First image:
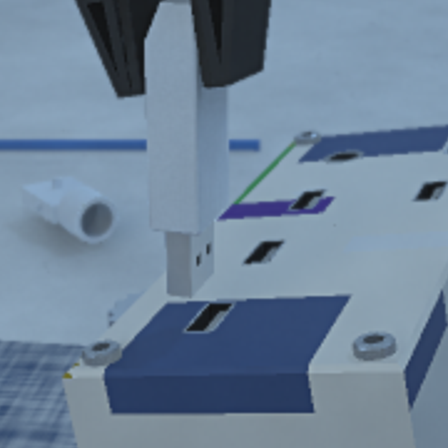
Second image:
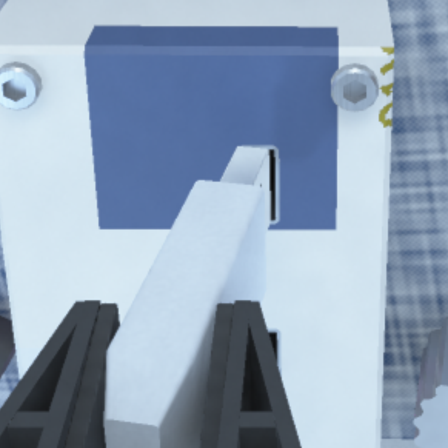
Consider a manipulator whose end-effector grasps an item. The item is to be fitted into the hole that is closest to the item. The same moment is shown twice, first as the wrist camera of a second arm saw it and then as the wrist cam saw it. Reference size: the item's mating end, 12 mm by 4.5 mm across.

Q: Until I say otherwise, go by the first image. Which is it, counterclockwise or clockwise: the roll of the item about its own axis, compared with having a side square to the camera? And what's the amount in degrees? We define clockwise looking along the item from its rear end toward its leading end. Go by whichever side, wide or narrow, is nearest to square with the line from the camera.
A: clockwise, 20°

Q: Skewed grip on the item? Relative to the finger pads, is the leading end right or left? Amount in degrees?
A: left, 10°

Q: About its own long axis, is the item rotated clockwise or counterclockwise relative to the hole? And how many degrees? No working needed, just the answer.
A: 0°

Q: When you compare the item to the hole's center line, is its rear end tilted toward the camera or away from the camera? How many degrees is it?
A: toward, 4°

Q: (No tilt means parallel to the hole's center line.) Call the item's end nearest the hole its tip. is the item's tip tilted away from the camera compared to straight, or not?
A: yes

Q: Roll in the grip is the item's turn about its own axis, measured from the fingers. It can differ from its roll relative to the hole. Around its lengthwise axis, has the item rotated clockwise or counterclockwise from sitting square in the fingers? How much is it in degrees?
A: 0°

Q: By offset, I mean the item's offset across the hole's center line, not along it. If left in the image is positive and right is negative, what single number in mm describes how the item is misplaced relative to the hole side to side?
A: +2.1 mm

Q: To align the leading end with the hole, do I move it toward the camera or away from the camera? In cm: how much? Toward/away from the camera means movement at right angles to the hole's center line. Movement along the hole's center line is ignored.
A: away, 0.51 cm
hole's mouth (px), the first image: (210, 317)
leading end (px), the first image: (191, 284)
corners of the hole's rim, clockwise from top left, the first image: (208, 304), (233, 303), (211, 330), (185, 331)
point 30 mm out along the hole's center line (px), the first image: (178, 155)
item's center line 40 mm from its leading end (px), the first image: (187, 55)
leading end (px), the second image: (254, 184)
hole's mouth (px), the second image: (259, 185)
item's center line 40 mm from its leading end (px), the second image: (164, 391)
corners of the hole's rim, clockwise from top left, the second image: (241, 148), (275, 148), (276, 220), (243, 220)
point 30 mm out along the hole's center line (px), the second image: (245, 320)
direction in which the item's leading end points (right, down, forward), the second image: [0.17, -0.38, 0.91]
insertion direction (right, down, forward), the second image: [0.00, -0.38, 0.92]
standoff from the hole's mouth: 0.85 cm
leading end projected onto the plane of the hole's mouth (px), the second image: (257, 152)
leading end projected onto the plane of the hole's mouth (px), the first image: (200, 329)

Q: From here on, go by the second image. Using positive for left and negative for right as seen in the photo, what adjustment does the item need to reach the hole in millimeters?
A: -0.7 mm
